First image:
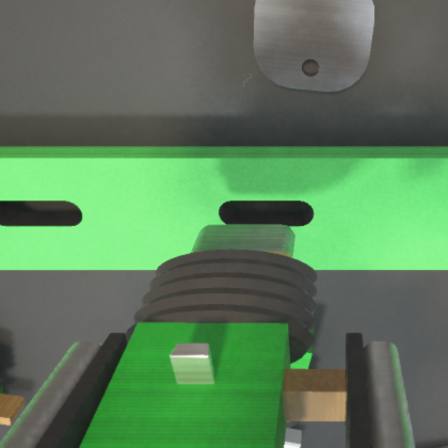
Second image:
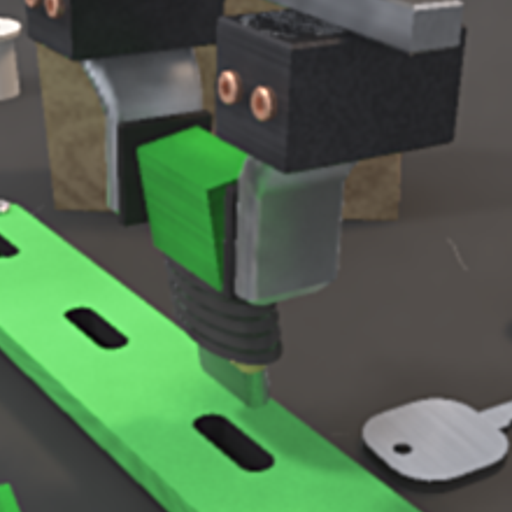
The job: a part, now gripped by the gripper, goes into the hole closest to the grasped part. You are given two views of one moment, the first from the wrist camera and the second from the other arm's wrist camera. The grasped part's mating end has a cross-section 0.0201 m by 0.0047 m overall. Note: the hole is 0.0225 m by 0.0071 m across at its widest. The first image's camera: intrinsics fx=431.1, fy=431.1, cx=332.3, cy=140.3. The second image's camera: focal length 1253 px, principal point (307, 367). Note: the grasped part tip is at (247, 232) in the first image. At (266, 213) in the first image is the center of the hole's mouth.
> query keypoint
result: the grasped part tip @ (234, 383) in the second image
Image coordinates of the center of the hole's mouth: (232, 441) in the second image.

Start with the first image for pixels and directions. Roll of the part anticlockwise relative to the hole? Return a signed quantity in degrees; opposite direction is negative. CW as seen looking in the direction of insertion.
0

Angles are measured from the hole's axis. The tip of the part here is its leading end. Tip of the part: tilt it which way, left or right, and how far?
2° to the right

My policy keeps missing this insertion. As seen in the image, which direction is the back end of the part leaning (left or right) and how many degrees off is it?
Right, 2 degrees

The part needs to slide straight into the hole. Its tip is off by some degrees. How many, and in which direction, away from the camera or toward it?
6 degrees, toward the camera.

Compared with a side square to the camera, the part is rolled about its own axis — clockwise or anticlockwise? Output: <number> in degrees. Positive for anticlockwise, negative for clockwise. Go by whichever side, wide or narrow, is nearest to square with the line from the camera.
16

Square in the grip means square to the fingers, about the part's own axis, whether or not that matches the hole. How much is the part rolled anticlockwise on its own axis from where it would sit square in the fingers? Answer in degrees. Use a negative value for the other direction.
0

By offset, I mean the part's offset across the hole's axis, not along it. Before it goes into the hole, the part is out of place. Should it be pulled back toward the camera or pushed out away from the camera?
Pushed out

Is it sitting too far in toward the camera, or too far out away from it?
Too far in toward the camera

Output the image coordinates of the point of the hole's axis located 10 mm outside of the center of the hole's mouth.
(259, 239)

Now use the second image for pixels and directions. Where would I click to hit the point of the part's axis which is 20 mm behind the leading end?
(220, 290)

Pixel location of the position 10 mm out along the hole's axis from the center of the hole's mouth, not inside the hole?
(231, 396)

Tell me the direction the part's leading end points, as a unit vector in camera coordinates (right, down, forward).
[0.09, 0.82, 0.56]

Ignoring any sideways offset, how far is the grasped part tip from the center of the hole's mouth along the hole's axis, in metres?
0.0109 m

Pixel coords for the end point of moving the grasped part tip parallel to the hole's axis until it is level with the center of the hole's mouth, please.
(236, 432)

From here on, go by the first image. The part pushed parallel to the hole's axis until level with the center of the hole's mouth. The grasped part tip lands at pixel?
(256, 205)
